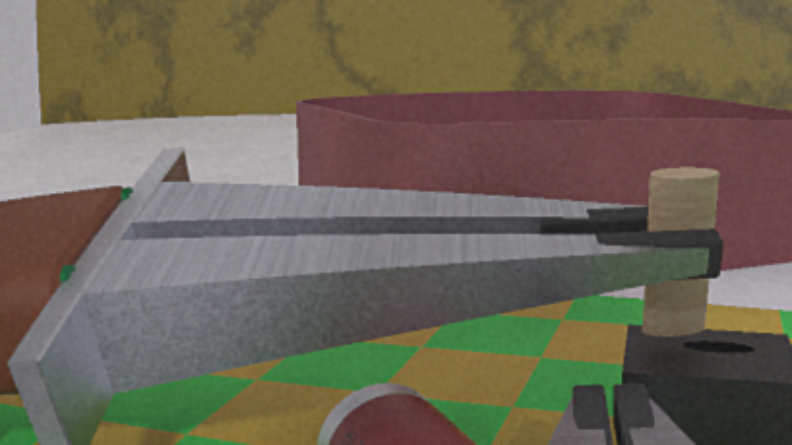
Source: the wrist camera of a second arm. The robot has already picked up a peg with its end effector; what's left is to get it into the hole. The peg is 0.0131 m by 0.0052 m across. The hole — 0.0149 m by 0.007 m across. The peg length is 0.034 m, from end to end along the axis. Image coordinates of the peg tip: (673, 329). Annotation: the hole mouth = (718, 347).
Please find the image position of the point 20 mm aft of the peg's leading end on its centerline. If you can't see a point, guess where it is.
(680, 240)

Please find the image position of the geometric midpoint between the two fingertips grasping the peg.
(710, 240)

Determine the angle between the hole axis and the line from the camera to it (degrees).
71

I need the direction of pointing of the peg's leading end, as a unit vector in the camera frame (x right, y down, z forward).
[0.00, 0.83, 0.55]

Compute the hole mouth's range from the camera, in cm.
17.8 cm

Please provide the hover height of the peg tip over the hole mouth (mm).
3

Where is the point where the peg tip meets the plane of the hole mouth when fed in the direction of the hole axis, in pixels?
(672, 343)

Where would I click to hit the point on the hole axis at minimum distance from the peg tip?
(720, 333)

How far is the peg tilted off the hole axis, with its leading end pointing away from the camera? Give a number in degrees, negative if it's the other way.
14

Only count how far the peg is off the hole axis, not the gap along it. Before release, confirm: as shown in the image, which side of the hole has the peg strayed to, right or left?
Left

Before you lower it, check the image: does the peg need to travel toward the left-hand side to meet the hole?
No

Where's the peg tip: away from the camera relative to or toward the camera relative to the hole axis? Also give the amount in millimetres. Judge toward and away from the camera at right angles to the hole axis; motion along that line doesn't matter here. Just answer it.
0 mm

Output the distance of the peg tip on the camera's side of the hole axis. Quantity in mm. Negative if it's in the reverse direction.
0

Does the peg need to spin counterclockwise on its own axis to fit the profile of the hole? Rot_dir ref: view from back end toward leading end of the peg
No

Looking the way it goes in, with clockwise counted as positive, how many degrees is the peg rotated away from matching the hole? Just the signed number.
-13

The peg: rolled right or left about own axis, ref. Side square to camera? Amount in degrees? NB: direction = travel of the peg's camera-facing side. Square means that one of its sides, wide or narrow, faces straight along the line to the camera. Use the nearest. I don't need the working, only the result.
15 degrees right

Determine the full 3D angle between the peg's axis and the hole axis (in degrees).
14
